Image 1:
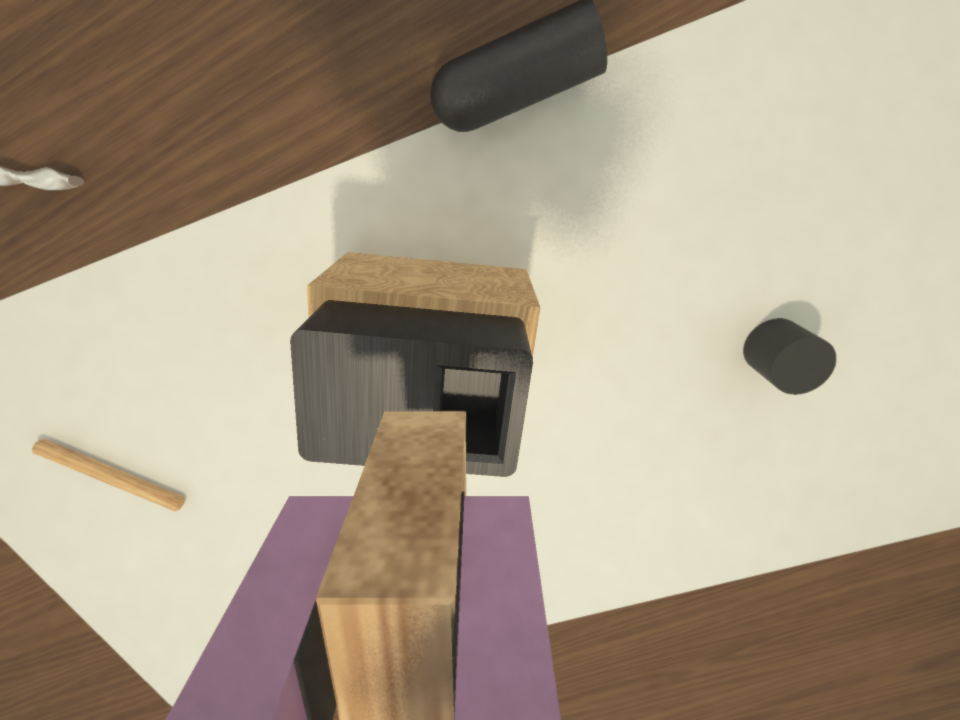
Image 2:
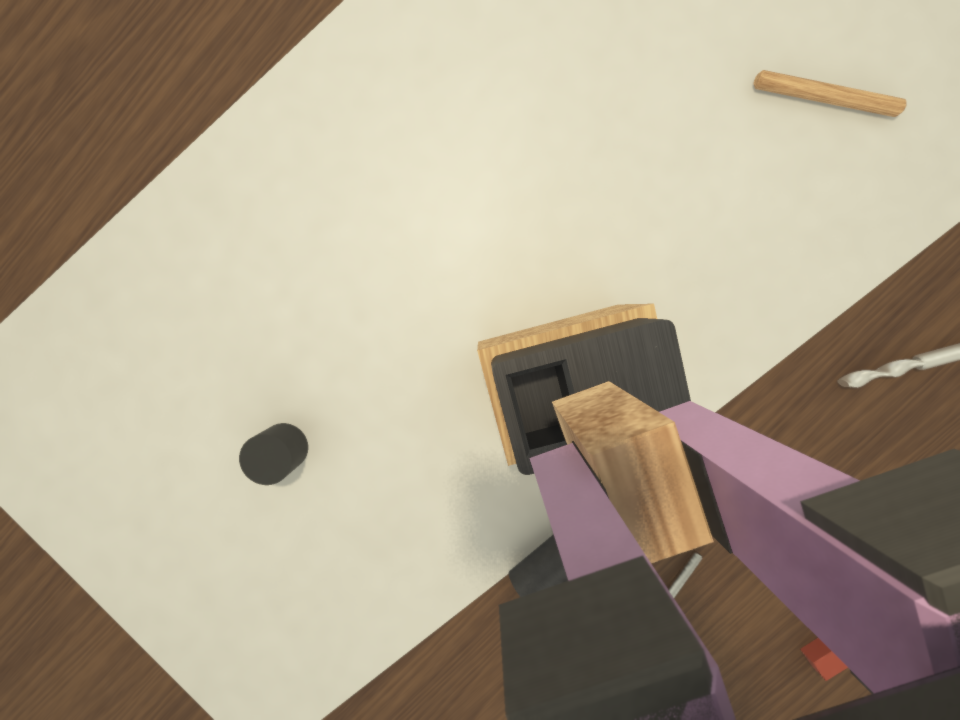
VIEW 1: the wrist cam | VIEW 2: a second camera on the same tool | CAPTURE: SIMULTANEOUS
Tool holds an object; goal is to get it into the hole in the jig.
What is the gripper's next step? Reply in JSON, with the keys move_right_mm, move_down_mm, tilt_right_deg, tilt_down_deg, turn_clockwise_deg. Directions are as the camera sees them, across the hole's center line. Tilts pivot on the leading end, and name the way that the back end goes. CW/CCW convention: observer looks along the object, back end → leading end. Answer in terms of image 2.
{"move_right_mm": -12.4, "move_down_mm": -1.5, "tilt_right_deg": 0, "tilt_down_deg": -1, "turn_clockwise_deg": 6}
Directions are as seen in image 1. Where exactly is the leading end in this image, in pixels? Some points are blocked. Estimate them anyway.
[427, 460]
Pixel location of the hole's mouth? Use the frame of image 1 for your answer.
[471, 417]
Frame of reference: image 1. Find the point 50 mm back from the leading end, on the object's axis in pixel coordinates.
[399, 625]
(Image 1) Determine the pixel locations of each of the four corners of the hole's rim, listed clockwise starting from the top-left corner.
[441, 371], [509, 377], [498, 459], [435, 454]
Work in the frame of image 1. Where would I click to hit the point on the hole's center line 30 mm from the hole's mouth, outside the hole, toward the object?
[469, 471]
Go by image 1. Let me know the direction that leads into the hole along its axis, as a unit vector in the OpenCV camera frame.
[0.00, -0.42, 0.91]
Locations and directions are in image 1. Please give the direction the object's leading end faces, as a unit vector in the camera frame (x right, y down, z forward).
[0.00, -0.41, 0.91]
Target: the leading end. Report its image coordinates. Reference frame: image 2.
[594, 432]
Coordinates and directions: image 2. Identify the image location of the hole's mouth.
[546, 408]
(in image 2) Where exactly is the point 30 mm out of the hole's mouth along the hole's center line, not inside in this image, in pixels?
[557, 426]
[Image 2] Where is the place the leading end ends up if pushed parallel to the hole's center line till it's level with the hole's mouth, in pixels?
[576, 412]
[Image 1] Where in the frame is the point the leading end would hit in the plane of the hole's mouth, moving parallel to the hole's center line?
[437, 402]
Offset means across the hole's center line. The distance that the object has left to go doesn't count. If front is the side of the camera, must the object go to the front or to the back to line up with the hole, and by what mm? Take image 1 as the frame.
To the back, 4.5 mm.
